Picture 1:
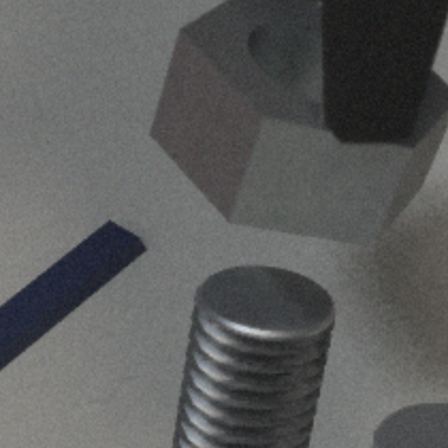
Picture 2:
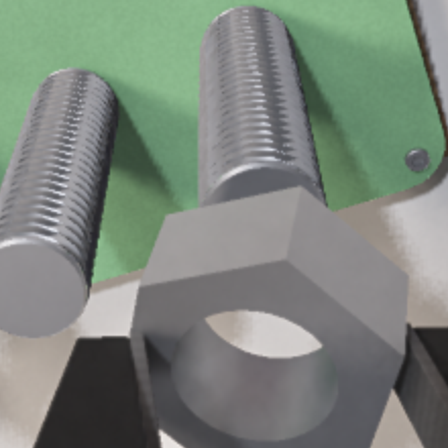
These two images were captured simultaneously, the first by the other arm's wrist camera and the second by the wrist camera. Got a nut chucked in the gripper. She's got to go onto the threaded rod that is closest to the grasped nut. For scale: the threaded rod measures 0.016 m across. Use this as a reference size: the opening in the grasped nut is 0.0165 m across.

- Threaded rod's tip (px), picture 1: (268, 297)
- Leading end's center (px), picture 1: (292, 165)
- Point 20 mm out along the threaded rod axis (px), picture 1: (296, 145)
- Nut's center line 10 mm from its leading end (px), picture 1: (318, 92)
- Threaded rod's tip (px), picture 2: (263, 220)
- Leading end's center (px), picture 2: (270, 297)
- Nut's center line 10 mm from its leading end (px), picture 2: (258, 355)
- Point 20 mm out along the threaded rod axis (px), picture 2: (272, 310)
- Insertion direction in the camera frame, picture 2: [0.11, -0.48, 0.87]
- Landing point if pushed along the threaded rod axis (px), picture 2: (263, 220)
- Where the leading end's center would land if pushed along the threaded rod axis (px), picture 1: (268, 297)
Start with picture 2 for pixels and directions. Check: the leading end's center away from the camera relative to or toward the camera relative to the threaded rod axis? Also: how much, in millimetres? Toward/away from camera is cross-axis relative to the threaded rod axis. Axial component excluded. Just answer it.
0.0 mm
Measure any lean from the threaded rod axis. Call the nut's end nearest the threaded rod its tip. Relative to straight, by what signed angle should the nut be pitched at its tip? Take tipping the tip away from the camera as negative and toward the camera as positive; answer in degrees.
-3°
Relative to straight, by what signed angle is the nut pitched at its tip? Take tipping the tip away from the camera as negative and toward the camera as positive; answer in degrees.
+3°
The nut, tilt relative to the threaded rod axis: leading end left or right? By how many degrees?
11 degrees right
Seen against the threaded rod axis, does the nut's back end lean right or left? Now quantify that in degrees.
11 degrees left
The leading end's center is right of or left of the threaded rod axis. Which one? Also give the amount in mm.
0.0 mm
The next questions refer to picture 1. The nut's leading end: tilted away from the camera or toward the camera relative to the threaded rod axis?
Away
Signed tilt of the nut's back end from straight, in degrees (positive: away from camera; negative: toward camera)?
-8°
